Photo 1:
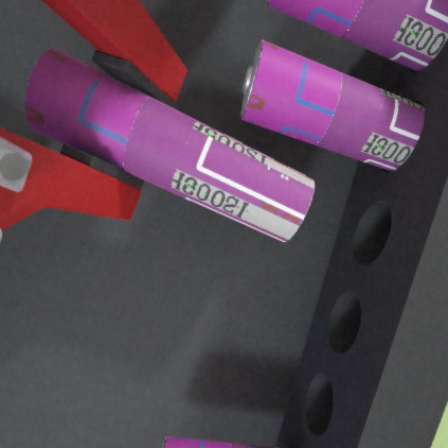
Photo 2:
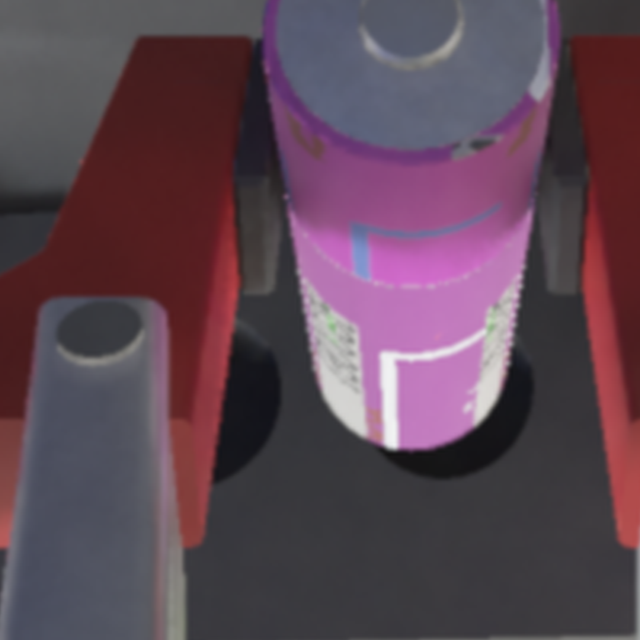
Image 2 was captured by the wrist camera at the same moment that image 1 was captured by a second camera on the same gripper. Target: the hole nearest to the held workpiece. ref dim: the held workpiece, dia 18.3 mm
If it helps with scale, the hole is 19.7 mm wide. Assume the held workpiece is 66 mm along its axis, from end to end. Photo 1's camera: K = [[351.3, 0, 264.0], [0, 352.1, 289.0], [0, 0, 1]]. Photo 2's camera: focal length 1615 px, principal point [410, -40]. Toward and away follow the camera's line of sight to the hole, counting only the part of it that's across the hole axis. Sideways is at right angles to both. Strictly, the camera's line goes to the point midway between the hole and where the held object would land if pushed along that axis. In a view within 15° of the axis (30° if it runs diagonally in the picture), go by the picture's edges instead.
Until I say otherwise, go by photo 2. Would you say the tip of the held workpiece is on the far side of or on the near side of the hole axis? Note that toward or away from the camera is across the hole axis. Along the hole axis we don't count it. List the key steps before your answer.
Photo 2: tip at [410, 353], hole at [444, 387]
Photo 1: tip at [298, 211], hole at [370, 233]
Let g be the gap along the axis, d the offset away from photo 2's camera, and s the offset to the right in photo 2
s ≈ -1.4 mm
In photo 2 it looks 4.3 mm out along the axis: 0.29 g + 0.96 d + 0.01 s = 4.3
In photo 1 it looks 20.1 mm out along the axis: 0.88 g + 0.41 d + 0.25 s = 20.1
Solving: g = 24.6 mm, d = -2.9 mm
So: near side

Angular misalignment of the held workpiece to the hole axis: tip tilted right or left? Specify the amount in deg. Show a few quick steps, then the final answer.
Tip at [410, 353]
50 mm back along its center line: [410, 130]
If it were straight, that would be at [298, 148]
The difference has a component of 107.7 px right
At about 14.53 px/mm, that's 107.7 / 14.53 = 7.4 mm
Its rear end leans asin(7.4 / 50) = 9° that way, so its tip points left
So: left, 9°
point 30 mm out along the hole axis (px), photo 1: [276, 206]
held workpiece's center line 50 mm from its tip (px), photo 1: [113, 123]
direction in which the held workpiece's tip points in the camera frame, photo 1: [0.90, 0.36, 0.25]
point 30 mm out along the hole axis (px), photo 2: [400, 303]
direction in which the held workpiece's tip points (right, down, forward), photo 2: [0.00, 0.52, 0.86]
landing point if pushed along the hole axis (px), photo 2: [446, 417]
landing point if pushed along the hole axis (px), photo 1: [376, 234]
